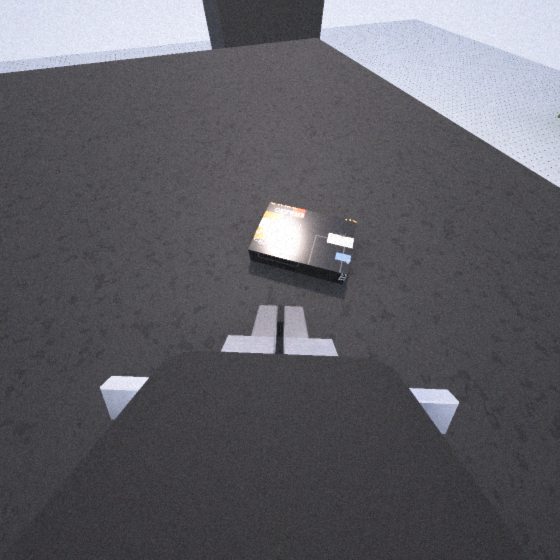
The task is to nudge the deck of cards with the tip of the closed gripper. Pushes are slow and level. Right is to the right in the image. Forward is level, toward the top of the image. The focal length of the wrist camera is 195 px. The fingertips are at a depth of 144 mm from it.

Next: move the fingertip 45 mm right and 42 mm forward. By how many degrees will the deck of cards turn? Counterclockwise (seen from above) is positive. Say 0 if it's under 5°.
19

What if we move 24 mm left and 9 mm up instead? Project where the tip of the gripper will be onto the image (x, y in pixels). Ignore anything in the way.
(246, 307)

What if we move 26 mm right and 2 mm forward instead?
(315, 308)
